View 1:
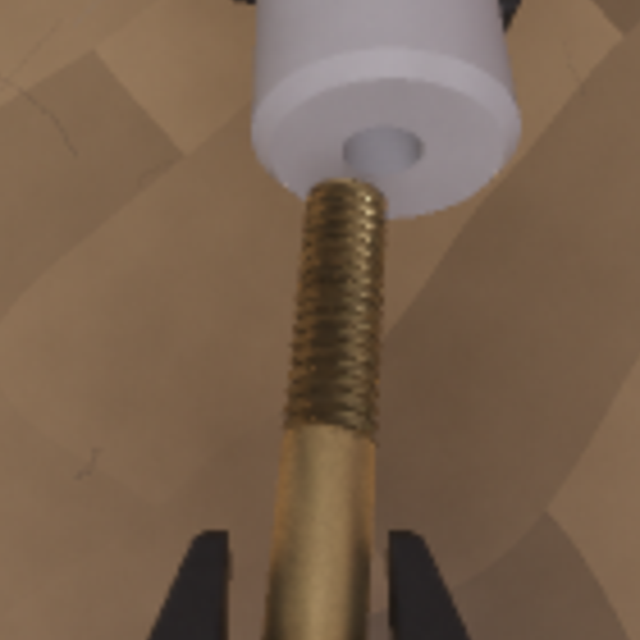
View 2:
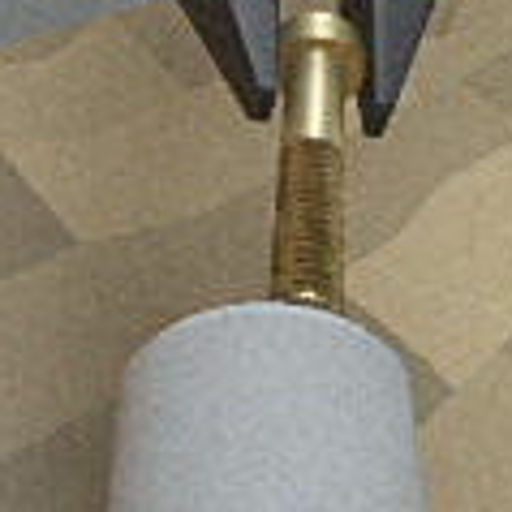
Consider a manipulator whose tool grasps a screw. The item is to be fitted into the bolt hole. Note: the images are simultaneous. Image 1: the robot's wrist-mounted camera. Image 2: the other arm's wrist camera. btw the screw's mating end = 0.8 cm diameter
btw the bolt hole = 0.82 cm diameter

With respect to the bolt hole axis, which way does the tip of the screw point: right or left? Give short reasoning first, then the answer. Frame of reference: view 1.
Tip at [346, 197]
30 mm back along its center line: [319, 575]
If it were straight, that would be at [360, 568]
The difference has a component of 41.9 px left
At about 13.26 px/mm, that's 41.9 / 13.26 = 3.2 mm
Its tail end leans asin(3.2 / 30) = 6° that way, so its tip points right
Final answer: right
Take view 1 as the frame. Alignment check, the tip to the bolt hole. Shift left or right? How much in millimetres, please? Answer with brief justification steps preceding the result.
Tip at [346, 197], bolt hole at [382, 151]
Gap along the axis ≈ 5.2 mm
Pushed straight in, it lands at [345, 150]
Its miss has a component of 37.3 px left
Scale that way ≈ 9.96 px/mm
Offset = 37.3 / 9.96 = 3.7 mm
Final answer: right, 3.7 mm
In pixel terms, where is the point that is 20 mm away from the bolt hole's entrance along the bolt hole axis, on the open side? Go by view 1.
[396, 358]
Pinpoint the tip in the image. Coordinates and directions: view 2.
[304, 322]
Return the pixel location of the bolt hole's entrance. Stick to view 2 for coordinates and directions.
[269, 371]
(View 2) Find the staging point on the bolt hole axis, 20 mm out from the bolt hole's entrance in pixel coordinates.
[265, 192]
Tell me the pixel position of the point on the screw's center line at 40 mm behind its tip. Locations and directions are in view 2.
[316, 51]
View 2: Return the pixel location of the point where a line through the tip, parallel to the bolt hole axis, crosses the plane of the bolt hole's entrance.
[307, 374]
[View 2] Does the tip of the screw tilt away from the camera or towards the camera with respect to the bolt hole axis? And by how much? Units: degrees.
towards, 5°
